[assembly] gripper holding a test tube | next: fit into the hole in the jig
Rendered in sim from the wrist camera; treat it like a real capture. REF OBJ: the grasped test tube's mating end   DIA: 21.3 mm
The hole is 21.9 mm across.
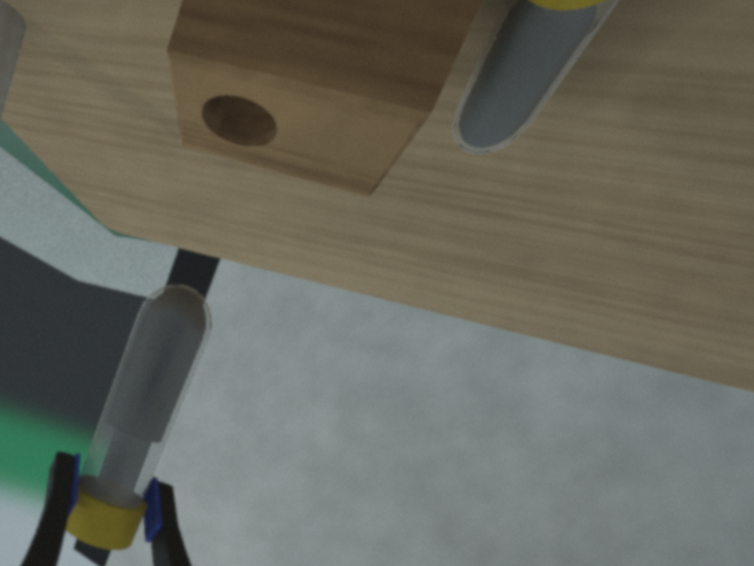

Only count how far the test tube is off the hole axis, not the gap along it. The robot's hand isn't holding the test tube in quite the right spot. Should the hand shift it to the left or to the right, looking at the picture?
It should shift it to the left.

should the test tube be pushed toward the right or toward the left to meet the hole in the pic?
toward the left

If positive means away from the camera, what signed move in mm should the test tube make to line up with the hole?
+11.8 mm

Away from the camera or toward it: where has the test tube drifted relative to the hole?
Toward it

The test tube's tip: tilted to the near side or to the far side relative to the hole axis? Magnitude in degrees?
2° to the near side

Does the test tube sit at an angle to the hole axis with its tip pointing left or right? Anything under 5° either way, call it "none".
none

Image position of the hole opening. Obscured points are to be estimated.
(238, 122)

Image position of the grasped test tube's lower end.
(188, 288)

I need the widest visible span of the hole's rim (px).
79

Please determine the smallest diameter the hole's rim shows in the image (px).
46

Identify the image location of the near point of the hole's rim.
(246, 98)

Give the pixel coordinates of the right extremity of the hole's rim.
(275, 136)

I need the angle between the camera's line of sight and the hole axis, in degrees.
64

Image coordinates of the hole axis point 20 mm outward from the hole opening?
(211, 199)

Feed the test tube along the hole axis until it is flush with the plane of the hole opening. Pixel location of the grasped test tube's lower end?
(256, 99)
